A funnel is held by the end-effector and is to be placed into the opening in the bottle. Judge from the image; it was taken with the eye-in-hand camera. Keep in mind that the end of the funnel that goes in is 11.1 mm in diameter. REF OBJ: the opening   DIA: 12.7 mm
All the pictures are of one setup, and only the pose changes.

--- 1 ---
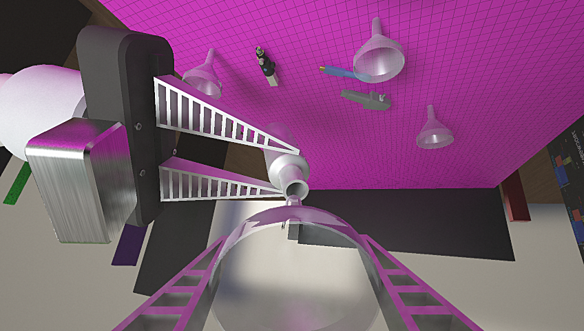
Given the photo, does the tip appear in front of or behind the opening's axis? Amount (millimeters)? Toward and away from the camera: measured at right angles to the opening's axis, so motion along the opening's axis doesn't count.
in front, 2.9 mm
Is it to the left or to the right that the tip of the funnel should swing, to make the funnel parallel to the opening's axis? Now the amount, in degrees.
left, 7 degrees
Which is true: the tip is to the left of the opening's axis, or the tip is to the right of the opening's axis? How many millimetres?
left, 3.5 mm
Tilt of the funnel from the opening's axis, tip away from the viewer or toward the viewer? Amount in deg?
away, 13 degrees
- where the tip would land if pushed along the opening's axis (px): (289, 189)
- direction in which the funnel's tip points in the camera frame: [0.01, -0.27, 0.96]

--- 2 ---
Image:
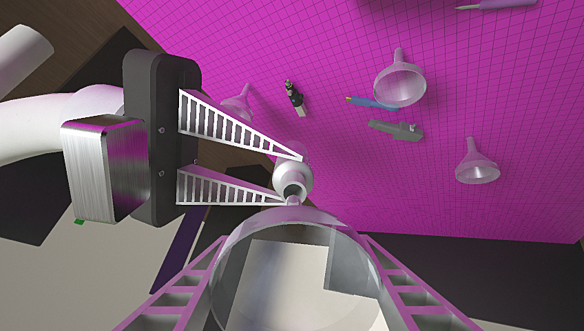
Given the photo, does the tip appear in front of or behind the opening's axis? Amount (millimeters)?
0.0 mm
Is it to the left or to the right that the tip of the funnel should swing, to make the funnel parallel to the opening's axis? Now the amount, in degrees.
0 degrees
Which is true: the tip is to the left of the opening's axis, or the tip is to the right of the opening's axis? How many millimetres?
0.0 mm
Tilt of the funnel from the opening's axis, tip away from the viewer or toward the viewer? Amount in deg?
0 degrees
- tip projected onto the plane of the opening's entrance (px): (293, 193)
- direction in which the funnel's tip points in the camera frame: [0.01, -0.27, 0.96]

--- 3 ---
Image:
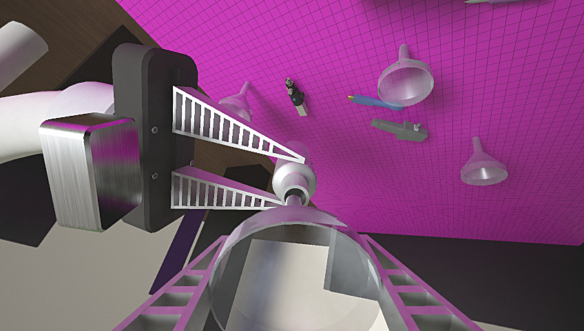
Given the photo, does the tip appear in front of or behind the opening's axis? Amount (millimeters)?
behind, 1.4 mm
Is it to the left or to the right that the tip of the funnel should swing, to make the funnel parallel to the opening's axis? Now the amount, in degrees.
0 degrees
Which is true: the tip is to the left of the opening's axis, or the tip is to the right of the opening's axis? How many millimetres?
left, 1.0 mm
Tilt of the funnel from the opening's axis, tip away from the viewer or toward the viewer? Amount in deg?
0 degrees
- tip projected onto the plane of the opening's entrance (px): (293, 200)
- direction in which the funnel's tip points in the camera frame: [0.01, -0.27, 0.96]

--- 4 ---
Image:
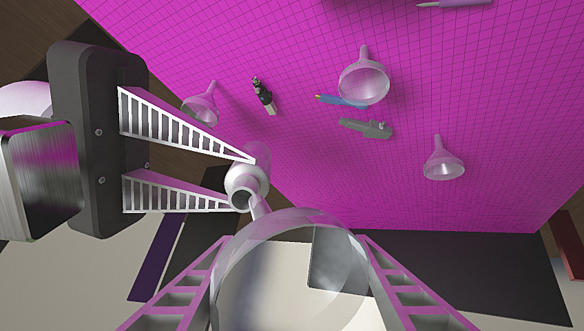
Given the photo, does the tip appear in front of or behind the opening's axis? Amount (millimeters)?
in front, 2.8 mm
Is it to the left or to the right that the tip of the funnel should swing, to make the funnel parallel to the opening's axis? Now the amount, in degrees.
right, 15 degrees
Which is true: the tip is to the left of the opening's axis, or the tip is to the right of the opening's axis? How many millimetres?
right, 7.7 mm
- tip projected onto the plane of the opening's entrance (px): (256, 198)
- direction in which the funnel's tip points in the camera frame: [-0.31, -0.30, 0.90]

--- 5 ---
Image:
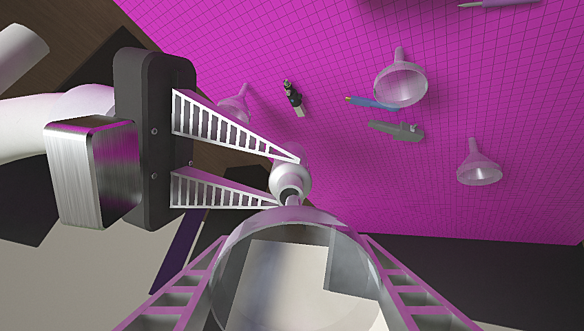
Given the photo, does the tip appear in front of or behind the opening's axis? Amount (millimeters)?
0.0 mm
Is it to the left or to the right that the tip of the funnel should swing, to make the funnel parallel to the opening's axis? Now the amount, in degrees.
0 degrees
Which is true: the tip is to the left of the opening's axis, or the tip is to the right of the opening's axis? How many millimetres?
right, 2.0 mm
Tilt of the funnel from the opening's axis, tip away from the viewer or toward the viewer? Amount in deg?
0 degrees
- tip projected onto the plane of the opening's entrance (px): (293, 197)
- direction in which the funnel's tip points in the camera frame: [0.01, -0.27, 0.96]

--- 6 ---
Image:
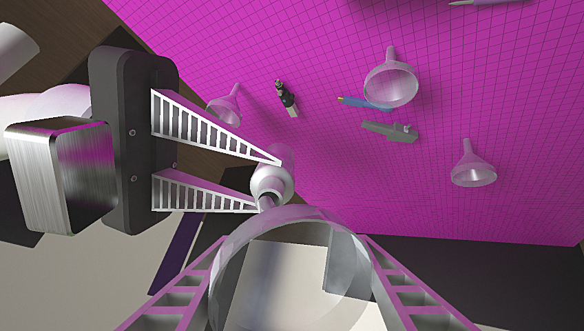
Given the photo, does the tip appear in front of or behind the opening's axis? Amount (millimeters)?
behind, 0.5 mm
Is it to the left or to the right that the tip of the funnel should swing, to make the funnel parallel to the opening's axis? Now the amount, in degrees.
right, 14 degrees
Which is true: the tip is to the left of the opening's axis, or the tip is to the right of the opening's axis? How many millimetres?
left, 2.0 mm
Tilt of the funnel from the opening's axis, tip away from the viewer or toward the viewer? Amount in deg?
away, 4 degrees
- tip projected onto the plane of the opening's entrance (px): (265, 201)
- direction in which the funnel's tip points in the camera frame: [-0.23, -0.26, 0.94]

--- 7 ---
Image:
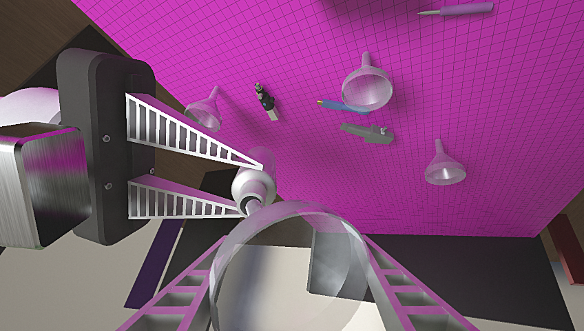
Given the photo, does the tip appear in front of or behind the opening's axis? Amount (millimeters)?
in front, 1.2 mm
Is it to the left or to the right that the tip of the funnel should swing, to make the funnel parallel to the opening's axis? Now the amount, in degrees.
right, 15 degrees
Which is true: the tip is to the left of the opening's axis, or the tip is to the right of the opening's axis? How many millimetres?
right, 1.4 mm
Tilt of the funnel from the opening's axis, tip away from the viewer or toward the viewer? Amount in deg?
away, 5 degrees
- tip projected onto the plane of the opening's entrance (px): (253, 204)
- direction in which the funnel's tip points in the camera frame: [-0.34, -0.22, 0.92]

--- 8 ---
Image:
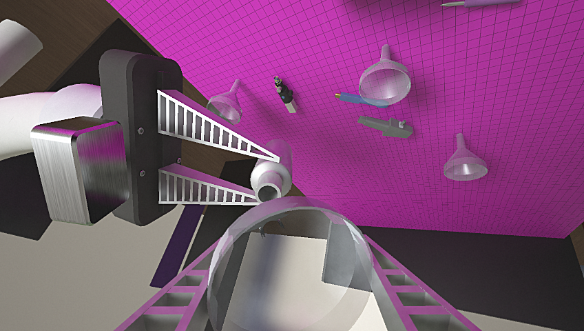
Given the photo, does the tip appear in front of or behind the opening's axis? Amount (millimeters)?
behind, 2.0 mm
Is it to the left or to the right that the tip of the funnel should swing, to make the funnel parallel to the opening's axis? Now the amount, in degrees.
right, 13 degrees
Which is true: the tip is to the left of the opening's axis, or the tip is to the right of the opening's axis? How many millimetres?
left, 0.6 mm
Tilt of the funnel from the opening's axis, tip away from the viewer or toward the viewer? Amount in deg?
away, 11 degrees
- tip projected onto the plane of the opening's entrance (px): (266, 197)
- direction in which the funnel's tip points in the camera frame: [-0.25, -0.17, 0.95]
